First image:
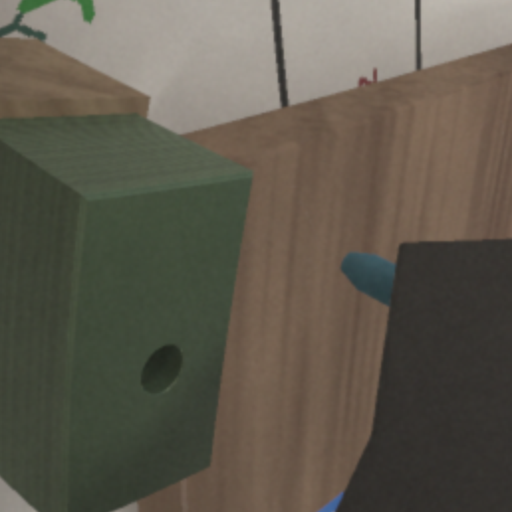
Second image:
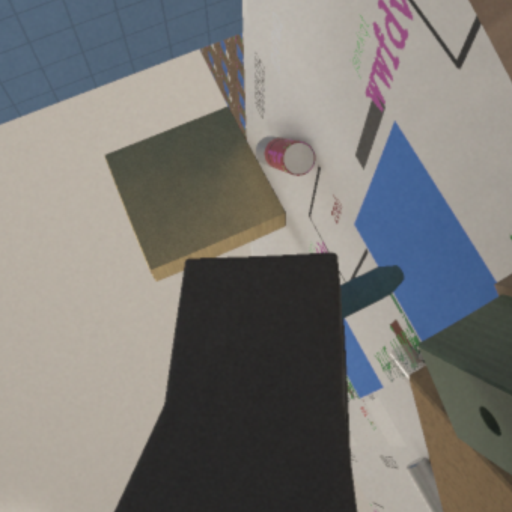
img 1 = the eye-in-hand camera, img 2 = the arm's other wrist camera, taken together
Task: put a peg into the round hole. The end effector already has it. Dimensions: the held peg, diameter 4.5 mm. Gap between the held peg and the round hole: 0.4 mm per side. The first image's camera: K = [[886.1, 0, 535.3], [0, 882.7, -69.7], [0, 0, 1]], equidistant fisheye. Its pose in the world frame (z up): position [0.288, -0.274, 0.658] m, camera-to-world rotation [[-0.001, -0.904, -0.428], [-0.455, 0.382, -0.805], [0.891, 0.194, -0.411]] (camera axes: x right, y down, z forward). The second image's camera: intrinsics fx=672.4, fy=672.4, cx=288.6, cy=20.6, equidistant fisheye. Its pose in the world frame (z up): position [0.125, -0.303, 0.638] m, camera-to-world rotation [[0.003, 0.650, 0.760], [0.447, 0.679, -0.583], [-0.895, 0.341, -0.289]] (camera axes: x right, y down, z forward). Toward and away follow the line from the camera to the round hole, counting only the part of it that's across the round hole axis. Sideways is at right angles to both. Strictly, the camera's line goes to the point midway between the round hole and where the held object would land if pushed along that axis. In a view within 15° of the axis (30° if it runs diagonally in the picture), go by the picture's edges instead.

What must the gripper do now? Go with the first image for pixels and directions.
Swing the peg's tail end 3 degrees toward the top of the picture and 4 degrees nearer to the camera, pivoting on its tip. Shift the peg 19.2 mm toward the bottom of the picture and 18.0 mm nearer to the camera. Then slide it straight in.
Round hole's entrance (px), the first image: [163, 370]
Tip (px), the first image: [347, 261]
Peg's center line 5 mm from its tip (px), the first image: [384, 281]
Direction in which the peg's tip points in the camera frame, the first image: [-0.88, -0.28, 0.38]
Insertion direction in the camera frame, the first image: [-0.89, -0.19, 0.41]
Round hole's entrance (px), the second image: [490, 421]
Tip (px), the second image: [399, 272]
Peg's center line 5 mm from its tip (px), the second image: [370, 287]
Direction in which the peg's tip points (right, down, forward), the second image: [0.89, -0.29, 0.37]
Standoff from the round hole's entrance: 1.6 mm
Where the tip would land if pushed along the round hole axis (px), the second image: [409, 267]
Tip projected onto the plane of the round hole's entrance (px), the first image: [336, 256]
